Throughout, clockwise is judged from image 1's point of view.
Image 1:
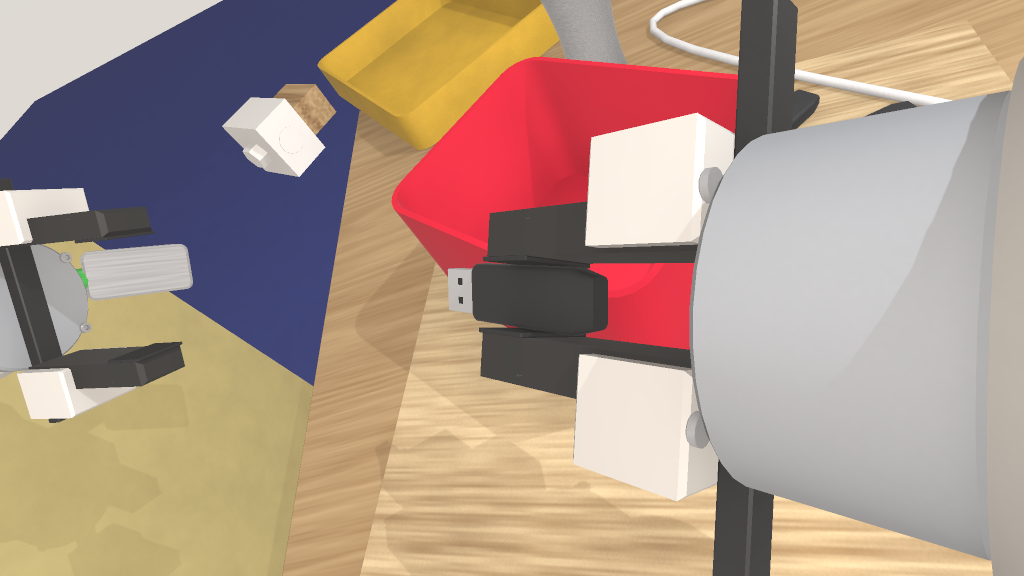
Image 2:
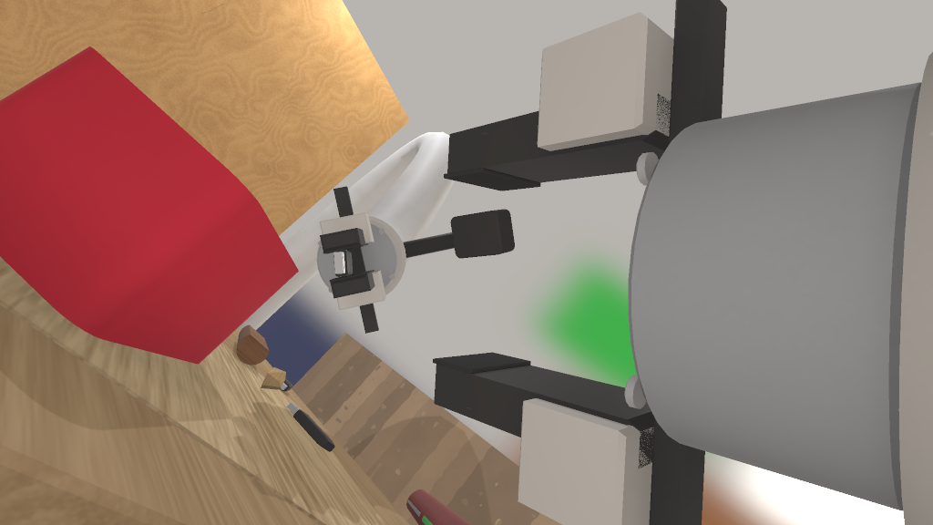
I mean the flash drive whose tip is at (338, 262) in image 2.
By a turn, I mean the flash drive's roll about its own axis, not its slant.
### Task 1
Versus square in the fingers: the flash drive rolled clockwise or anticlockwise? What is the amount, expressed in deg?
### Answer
anticlockwise, 8 degrees
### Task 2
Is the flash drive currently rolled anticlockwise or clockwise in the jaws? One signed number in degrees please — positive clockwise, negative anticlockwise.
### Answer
-8
